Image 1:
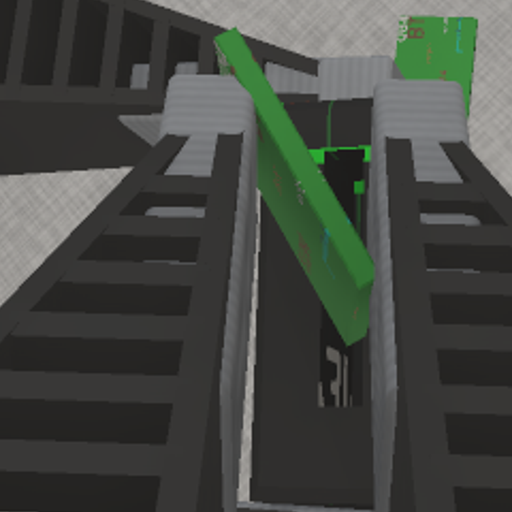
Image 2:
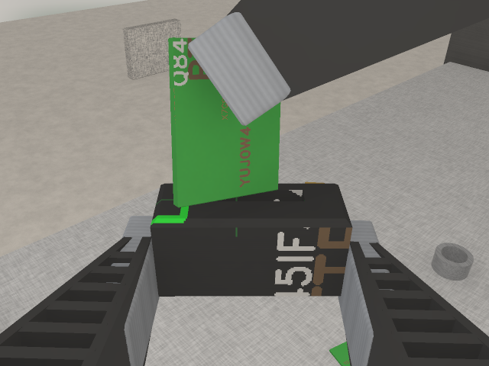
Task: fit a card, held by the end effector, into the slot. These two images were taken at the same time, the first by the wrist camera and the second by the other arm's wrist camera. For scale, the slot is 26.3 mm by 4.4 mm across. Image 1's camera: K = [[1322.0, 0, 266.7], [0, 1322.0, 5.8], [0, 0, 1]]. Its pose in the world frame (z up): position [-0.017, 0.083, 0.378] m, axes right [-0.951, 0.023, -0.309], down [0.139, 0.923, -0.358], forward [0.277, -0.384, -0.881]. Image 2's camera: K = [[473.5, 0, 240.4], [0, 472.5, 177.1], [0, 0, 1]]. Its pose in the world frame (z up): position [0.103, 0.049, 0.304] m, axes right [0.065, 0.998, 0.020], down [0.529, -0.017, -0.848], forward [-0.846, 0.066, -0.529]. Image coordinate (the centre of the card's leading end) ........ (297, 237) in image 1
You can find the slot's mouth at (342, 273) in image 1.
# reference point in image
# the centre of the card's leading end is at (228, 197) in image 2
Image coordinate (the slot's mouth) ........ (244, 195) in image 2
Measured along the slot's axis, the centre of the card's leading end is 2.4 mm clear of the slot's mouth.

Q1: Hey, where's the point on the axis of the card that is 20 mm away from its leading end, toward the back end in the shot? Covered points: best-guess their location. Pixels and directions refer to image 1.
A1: (296, 189)
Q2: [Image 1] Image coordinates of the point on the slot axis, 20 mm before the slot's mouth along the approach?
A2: (283, 229)
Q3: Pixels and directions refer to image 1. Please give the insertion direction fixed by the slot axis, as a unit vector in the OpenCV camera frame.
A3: [0.31, 0.37, 0.87]
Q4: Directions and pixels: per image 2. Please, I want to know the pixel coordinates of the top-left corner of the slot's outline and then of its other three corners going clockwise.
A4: (185, 189), (302, 189), (305, 201), (183, 201)
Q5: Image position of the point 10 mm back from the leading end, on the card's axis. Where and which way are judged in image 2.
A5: (228, 150)
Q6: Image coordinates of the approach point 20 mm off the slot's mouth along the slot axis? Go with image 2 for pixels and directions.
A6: (245, 111)
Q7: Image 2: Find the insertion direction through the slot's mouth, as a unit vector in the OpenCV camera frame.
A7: [-0.01, 0.85, 0.53]
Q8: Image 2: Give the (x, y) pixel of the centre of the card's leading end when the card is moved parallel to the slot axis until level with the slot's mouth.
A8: (228, 206)
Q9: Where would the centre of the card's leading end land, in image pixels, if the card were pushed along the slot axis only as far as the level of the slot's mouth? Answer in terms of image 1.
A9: (303, 242)
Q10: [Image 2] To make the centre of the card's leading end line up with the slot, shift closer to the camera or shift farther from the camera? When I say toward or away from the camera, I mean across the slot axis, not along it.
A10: farther
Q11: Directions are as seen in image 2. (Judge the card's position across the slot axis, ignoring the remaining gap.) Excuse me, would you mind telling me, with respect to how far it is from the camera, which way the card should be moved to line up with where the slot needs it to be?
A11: Farther from the camera
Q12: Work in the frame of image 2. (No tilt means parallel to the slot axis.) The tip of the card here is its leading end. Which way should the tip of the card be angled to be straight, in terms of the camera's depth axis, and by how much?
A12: Away from the camera, 16.7°
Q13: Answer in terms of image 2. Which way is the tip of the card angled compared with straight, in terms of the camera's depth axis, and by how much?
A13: Toward the camera, 16.7°
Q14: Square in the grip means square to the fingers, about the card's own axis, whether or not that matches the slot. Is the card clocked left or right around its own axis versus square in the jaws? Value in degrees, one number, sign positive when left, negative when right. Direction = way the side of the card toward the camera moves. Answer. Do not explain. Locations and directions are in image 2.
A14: -30.8
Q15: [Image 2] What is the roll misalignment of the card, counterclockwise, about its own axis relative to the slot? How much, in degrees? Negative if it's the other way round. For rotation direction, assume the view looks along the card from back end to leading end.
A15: 30.9
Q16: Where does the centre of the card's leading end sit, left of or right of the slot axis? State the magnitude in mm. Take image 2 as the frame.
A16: 3.3 mm left
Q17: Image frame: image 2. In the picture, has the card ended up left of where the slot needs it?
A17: Yes
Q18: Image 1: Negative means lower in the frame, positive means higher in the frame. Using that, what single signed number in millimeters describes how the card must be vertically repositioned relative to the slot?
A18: -3.5 mm
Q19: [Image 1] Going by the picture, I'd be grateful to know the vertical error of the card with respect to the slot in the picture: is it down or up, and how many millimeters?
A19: Up, 3.5 mm
